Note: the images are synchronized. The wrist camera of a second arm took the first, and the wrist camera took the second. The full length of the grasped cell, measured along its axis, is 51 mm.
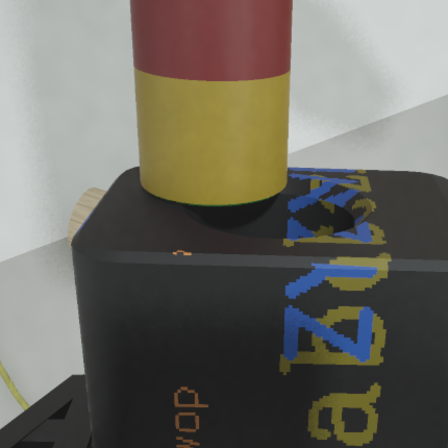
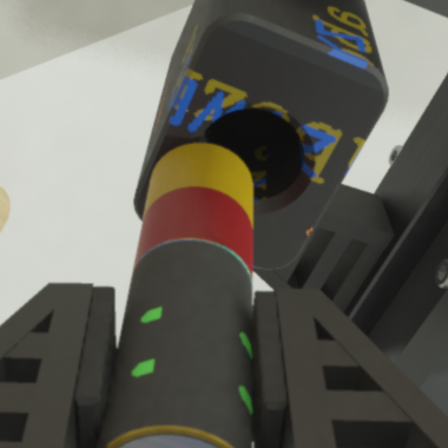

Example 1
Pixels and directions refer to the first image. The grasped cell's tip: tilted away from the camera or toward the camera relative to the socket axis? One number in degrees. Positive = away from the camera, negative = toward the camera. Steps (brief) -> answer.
If it were straight, the grasped cell would be seen about 72° from end-on
It's seen about 71° from end-on
Its back end leans 72 - 71 = 1° toward the camera, so its tip points away from the camera
Answer: 1

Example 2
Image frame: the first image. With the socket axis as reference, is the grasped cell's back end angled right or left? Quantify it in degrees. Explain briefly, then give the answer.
Tip at (214, 183)
10 mm back along its center line: (213, 80)
If it were straight, that would be at (212, 80)
The difference has a component of 0.6 px right
At about 10.82 px/mm, that's 0.6 / 10.82 = 0.1 mm
Its back end leans asin(0.1 / 10) = 1° that way, so its tip points left
Answer: right, 1°

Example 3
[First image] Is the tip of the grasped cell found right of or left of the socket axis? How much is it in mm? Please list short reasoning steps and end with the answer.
Tip at (214, 183), socket at (277, 203)
Gap along the axis ≈ 0.3 mm
Pushed straight in, it lands at (214, 186)
Its miss has a component of 63.1 px left
Scale that way ≈ 10.41 px/mm
Offset = 63.1 / 10.41 = 6.1 mm
Answer: left, 6.1 mm

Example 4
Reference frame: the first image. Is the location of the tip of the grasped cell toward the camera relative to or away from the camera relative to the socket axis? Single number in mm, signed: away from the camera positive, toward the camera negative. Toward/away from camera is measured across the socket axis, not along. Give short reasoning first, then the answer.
The first image: tip at (214, 183), socket at (277, 203)
The second image: tip at (201, 186), socket at (250, 161)
Let g be the gap along the axis, d the offset away from the first image's camera, and s the offset to the right in the first image
s ≈ -6.1 mm
In the first image it looks 1.8 mm out along the axis: 0.94 g + 0.33 d + 0.02 s = 1.8
In the second image it looks -6.6 mm across the axis (right is positive): -0.95 d + 0.3 s = -6.6
Solving: g = 0.3 mm, d = 5.0 mm
Answer: 5.0

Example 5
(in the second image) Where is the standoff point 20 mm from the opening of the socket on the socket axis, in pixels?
(246, 247)

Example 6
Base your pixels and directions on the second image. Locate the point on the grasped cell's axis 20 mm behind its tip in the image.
(192, 275)

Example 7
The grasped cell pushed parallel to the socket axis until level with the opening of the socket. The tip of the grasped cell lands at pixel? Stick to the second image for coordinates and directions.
(201, 185)
